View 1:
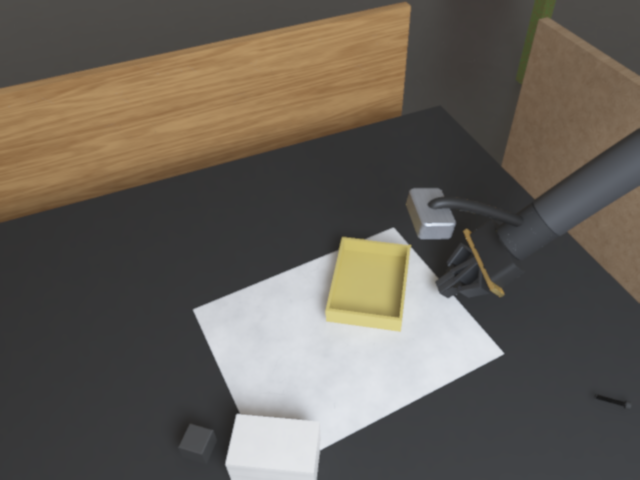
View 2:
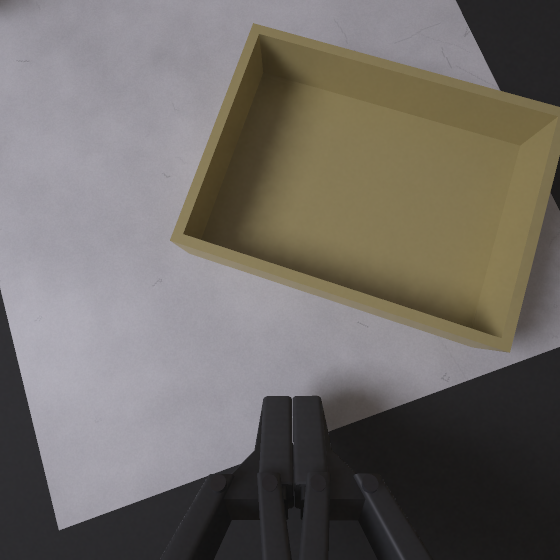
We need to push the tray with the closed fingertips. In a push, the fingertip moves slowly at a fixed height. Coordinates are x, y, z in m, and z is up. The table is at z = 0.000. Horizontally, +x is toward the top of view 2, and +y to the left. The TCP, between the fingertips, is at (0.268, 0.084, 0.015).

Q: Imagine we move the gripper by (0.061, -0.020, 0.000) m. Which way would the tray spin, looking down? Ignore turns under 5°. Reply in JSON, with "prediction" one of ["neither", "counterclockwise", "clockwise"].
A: {"prediction": "neither"}

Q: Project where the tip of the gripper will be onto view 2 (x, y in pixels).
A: (341, 255)

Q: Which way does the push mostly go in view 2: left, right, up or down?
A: up

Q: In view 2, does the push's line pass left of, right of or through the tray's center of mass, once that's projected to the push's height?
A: Through it
